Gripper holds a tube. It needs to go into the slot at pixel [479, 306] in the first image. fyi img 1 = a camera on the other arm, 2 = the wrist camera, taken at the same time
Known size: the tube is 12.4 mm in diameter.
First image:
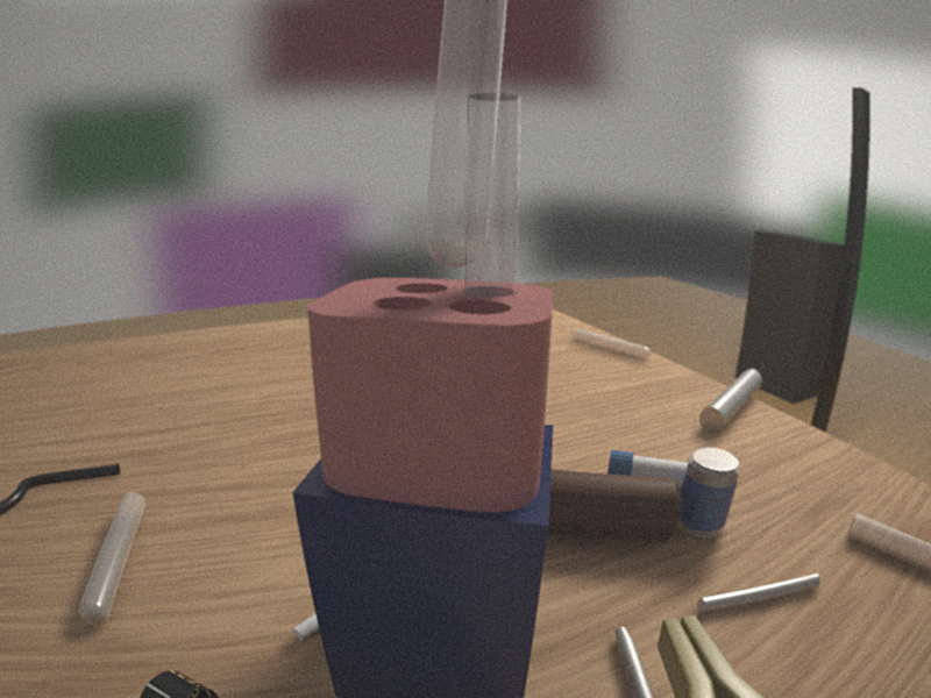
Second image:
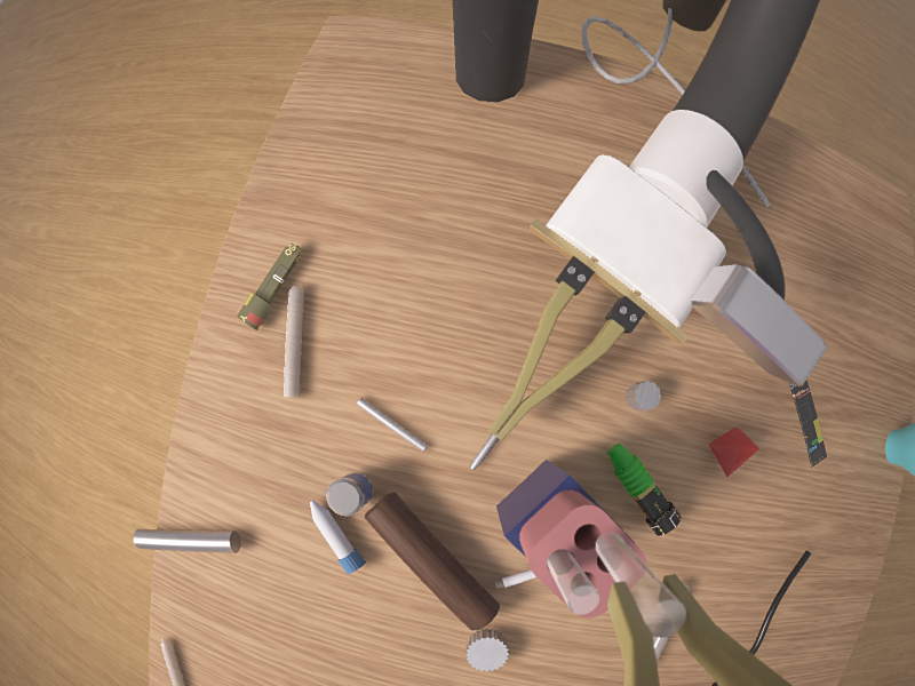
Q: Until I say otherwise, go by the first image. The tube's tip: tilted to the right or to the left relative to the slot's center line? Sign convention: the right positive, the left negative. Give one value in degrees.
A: -4
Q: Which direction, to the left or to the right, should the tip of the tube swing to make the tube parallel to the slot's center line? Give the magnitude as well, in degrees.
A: right, 4°
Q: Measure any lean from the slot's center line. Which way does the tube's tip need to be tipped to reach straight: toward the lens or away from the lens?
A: Away from the lens, by 2°.
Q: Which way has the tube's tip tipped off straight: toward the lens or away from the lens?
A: Toward the lens, by 2°.
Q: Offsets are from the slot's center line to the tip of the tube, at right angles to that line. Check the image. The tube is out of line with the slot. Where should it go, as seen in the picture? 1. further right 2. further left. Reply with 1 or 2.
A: 1
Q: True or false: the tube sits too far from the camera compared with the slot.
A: False
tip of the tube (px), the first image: (453, 265)
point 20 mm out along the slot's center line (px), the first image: (481, 212)
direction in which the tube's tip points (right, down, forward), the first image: [-0.08, 0.96, 0.26]
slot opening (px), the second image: (587, 537)
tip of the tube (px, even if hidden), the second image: (606, 542)
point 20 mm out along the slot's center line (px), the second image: (598, 549)
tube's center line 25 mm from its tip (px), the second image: (619, 558)
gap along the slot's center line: 9.3 mm
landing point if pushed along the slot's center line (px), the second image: (601, 536)
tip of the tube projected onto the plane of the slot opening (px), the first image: (453, 310)
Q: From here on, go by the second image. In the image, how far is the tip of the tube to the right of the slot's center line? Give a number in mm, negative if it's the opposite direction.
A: 6.7
